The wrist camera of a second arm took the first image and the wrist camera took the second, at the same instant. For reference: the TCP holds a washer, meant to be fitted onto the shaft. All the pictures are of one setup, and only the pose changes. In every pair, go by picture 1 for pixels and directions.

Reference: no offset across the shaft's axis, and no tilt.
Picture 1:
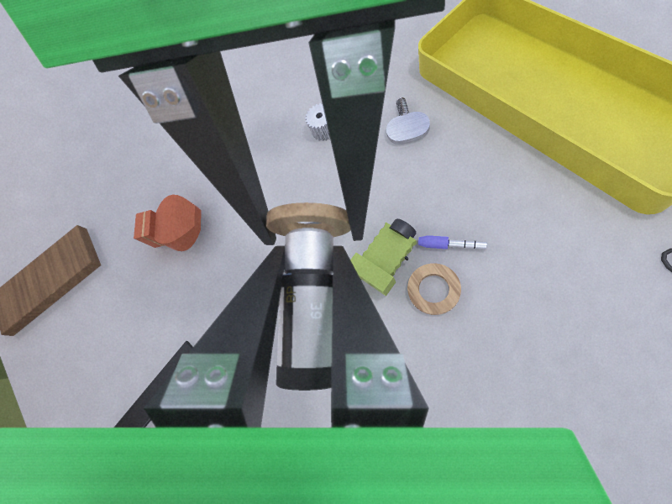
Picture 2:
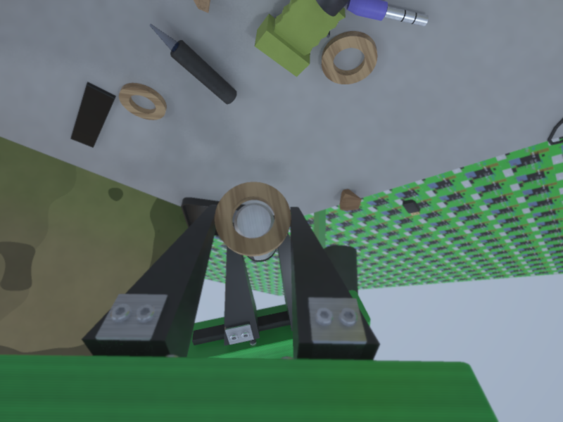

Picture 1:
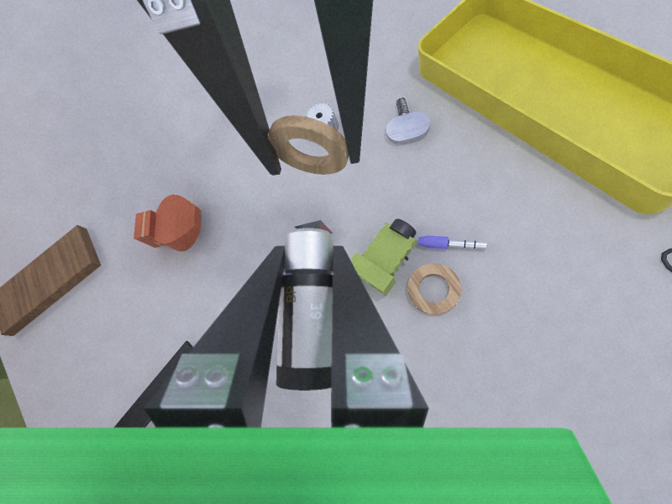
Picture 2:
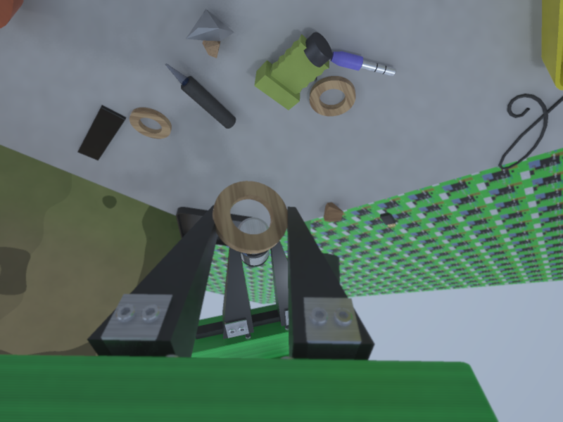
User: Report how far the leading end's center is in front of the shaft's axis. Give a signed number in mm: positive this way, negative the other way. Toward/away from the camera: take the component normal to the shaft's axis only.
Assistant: 2.6
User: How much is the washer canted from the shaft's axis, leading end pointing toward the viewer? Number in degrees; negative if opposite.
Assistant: 2.7
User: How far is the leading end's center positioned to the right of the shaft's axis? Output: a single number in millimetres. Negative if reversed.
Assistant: -1.8
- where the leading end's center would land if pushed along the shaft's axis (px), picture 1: (305, 231)

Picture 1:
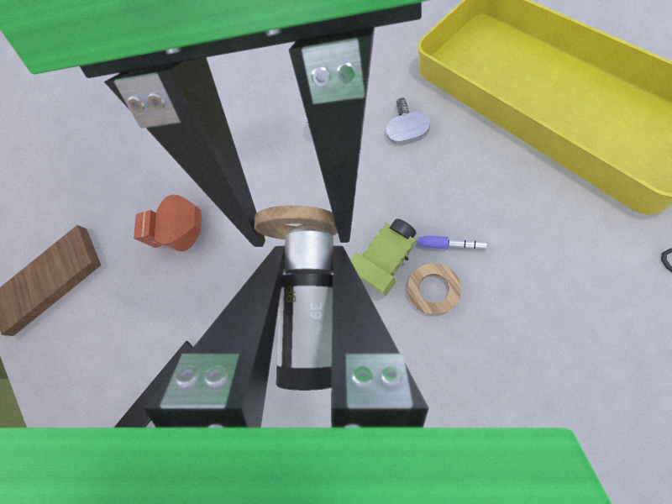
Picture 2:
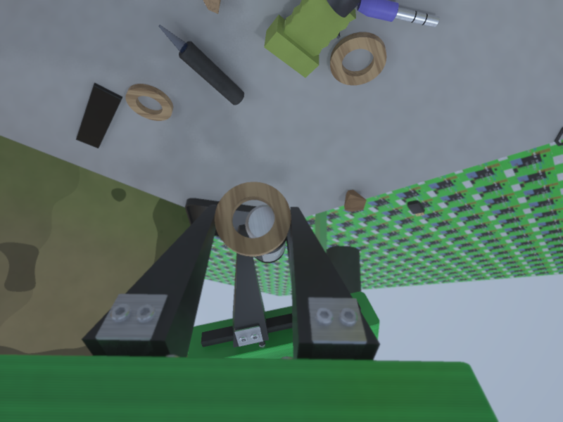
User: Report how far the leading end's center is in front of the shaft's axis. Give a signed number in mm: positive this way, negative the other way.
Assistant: -3.0
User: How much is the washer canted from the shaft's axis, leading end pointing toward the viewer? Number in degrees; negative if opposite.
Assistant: 0.0
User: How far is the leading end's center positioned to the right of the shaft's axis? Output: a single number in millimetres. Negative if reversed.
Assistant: -6.0
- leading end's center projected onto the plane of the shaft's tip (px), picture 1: (297, 234)

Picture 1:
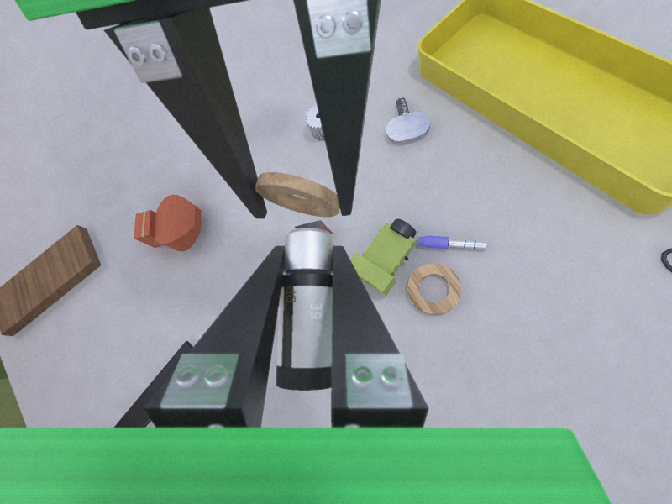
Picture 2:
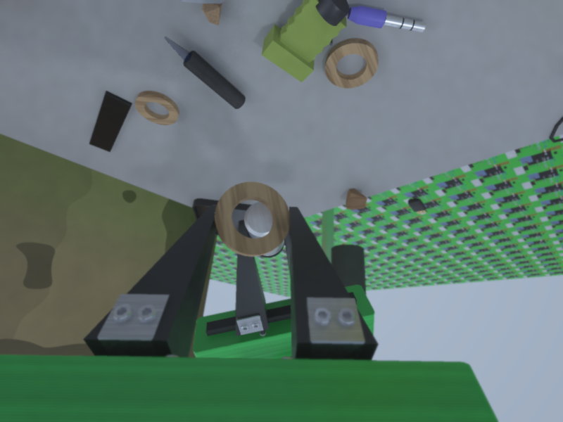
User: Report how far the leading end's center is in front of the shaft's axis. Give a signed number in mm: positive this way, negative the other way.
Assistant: 3.8
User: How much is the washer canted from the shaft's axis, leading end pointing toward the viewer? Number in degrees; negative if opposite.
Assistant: -5.1
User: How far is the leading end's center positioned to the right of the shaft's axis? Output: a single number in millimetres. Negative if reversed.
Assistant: -6.3
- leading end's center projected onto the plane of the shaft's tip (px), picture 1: (296, 231)

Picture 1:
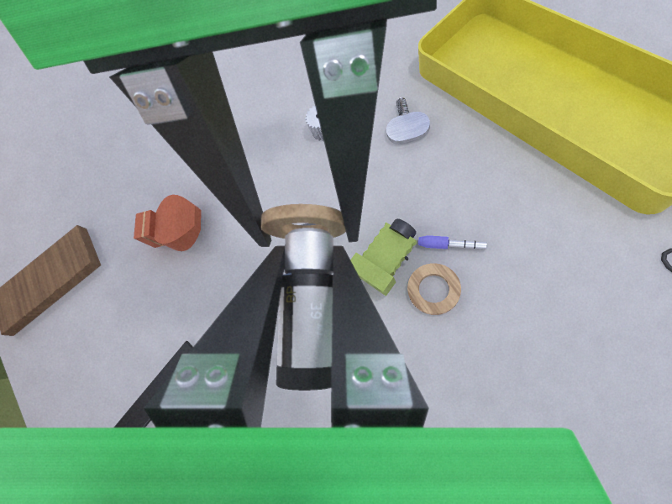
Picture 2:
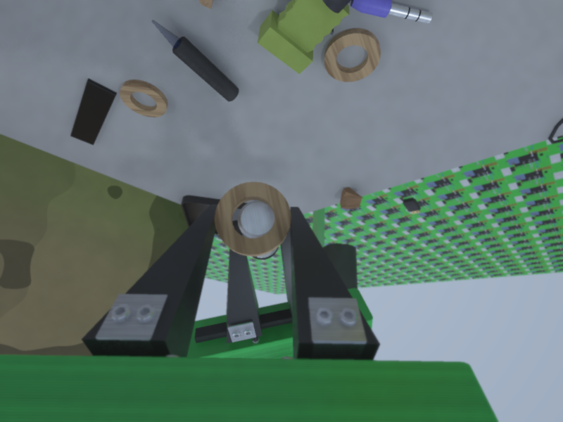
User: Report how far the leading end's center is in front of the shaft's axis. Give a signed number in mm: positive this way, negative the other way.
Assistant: 0.6
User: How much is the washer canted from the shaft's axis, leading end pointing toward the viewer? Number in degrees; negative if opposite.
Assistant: 0.3
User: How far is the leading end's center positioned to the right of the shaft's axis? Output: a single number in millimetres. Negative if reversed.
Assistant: -2.4
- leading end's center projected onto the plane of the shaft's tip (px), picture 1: (304, 233)

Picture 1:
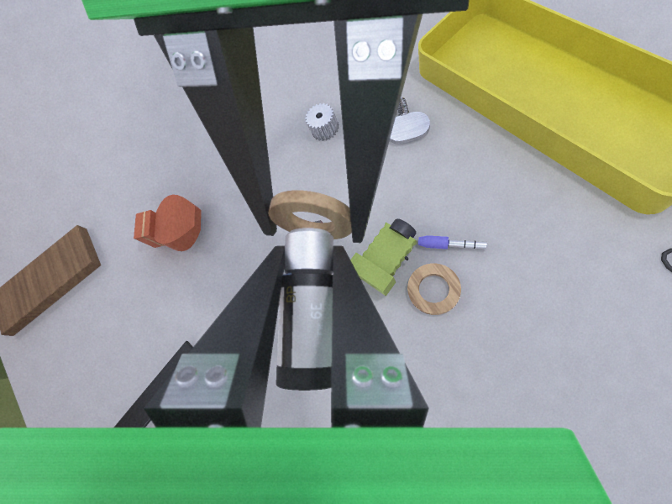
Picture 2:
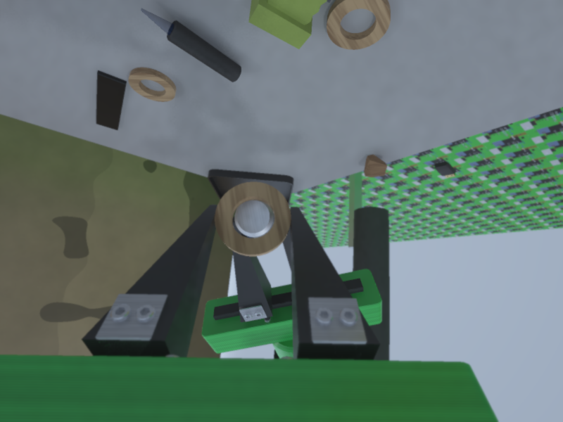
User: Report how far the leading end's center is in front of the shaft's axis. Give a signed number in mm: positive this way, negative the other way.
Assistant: 2.6
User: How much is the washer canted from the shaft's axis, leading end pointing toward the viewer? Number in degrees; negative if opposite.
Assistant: 6.7
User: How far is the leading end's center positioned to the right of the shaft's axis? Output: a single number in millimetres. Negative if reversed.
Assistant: 0.5
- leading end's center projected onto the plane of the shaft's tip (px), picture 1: (310, 232)
